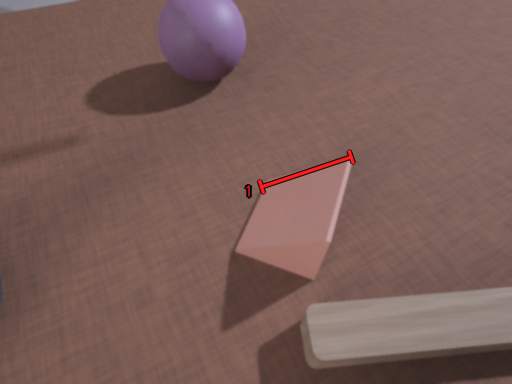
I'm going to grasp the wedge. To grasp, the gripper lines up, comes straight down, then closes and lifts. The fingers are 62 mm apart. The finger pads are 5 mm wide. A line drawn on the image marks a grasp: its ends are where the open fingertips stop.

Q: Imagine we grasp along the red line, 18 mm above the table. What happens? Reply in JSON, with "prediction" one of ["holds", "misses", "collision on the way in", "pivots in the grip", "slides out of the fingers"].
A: {"prediction": "slides out of the fingers"}
